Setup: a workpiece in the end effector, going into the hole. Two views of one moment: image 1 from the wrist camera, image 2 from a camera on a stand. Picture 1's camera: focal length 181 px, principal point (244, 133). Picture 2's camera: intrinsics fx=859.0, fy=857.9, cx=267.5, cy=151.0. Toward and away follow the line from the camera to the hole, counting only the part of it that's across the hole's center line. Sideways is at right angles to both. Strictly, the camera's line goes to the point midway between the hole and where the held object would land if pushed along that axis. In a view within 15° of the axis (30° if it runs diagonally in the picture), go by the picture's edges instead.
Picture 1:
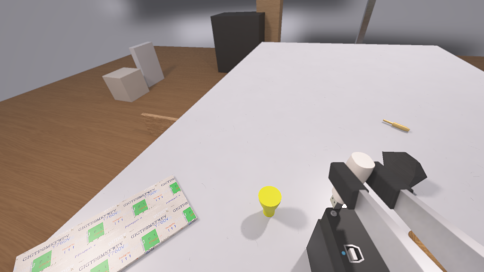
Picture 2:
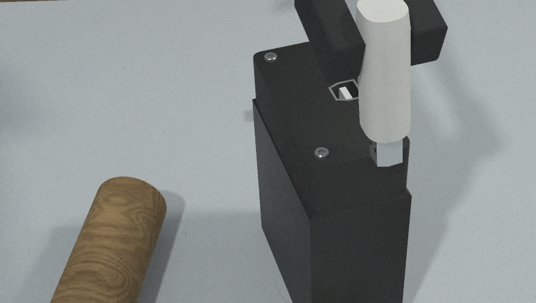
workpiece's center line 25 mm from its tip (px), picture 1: (347, 185)
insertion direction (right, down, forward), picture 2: [0.05, 0.75, 0.66]
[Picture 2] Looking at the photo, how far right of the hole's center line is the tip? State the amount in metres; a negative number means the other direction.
0.0127
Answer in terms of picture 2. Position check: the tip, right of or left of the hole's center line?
right
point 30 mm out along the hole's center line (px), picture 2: (347, 10)
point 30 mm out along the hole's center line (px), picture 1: (371, 233)
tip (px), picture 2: (385, 157)
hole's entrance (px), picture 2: (345, 90)
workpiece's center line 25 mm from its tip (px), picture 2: (384, 90)
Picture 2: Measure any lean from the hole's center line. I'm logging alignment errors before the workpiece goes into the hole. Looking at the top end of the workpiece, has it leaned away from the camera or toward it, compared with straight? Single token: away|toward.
toward
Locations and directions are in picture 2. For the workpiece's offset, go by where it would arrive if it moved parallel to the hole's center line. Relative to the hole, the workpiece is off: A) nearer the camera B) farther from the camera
A
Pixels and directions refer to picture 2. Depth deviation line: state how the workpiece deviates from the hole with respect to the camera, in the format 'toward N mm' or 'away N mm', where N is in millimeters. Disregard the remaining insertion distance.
toward 32.1 mm
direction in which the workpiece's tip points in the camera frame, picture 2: [0.11, 0.73, 0.67]
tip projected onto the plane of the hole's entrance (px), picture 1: (335, 204)
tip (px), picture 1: (335, 204)
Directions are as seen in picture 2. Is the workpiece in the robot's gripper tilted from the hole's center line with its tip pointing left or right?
right
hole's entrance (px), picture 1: (354, 253)
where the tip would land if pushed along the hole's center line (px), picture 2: (385, 158)
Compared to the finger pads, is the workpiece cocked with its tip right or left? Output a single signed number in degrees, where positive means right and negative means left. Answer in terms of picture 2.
4
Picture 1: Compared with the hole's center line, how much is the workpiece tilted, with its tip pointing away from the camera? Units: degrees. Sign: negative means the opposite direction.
-3
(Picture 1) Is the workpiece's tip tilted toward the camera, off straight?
Yes.
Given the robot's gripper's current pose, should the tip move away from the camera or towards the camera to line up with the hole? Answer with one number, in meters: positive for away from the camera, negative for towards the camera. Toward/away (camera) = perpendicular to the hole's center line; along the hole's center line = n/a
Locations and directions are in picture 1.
-0.0246
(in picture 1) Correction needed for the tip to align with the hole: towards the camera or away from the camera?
towards
